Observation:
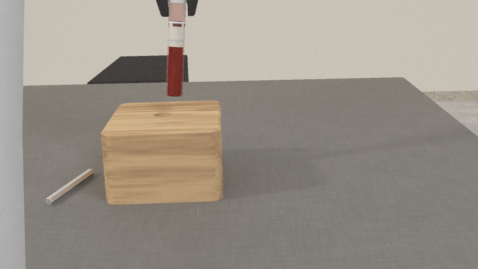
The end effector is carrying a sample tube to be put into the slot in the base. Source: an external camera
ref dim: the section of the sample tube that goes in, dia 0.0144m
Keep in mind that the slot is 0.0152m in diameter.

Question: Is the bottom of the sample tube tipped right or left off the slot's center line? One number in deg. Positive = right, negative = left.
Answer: -4.9
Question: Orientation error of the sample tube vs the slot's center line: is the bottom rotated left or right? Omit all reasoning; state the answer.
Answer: left
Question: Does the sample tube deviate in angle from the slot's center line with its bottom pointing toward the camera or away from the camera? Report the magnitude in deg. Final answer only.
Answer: toward, 3.6°
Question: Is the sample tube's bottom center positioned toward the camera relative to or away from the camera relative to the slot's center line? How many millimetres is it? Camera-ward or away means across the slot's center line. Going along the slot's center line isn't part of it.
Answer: Can't tell exactly from this view: somewhere between 1.0 mm toward and 15.0 mm away. A closer look or another angle would help.
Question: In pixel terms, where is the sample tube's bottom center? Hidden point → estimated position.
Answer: (174, 95)
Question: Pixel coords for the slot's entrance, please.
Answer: (162, 114)
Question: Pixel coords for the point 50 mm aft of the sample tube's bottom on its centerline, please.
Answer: (176, 38)
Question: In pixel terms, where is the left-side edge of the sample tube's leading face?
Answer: (166, 95)
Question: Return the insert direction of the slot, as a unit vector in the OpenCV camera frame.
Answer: [0.03, 0.96, 0.26]
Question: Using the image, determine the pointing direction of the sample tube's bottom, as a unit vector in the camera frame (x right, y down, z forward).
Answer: [-0.05, 0.98, 0.19]
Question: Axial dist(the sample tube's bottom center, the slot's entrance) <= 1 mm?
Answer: no
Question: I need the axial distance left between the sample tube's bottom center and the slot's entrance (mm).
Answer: 15.4 mm
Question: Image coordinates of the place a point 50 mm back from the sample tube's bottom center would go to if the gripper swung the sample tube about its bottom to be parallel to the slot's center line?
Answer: (171, 38)
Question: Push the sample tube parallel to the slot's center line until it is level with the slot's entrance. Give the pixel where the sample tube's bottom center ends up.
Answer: (175, 112)
